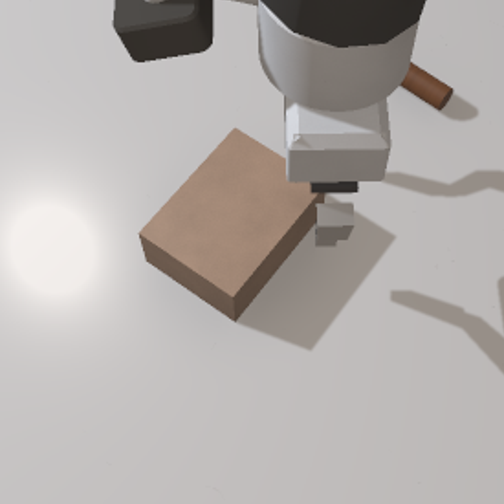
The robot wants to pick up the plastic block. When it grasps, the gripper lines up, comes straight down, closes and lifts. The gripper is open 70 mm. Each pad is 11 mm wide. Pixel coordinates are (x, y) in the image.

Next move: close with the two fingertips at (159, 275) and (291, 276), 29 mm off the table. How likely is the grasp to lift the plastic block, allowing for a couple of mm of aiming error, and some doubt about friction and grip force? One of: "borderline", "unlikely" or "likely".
unlikely
